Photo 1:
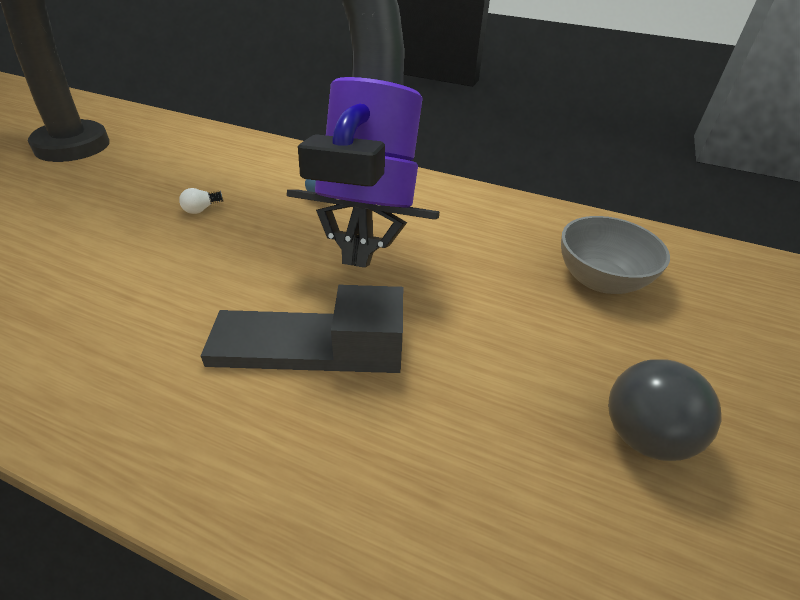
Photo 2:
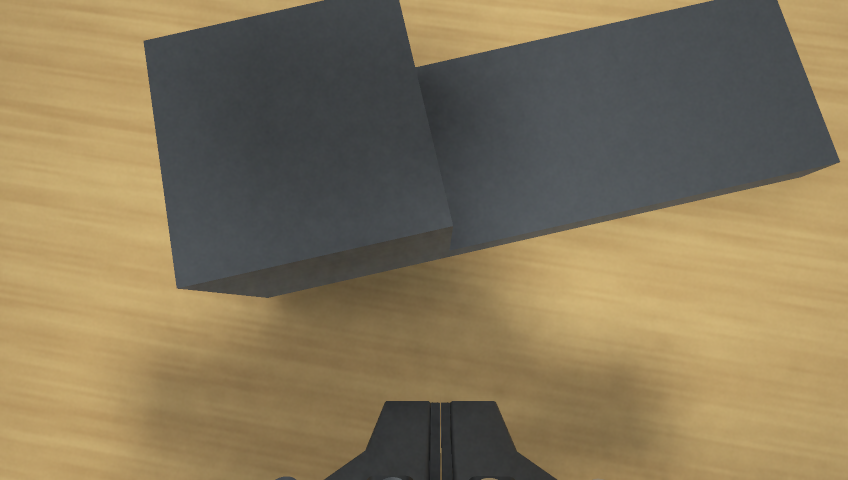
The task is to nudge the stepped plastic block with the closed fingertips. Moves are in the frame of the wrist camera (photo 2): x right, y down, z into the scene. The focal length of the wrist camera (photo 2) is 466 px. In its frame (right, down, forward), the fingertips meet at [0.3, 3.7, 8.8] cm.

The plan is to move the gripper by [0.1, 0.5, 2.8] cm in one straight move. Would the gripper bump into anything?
No

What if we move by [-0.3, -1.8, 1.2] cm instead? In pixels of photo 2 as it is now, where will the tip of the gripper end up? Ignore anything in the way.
[422, 330]
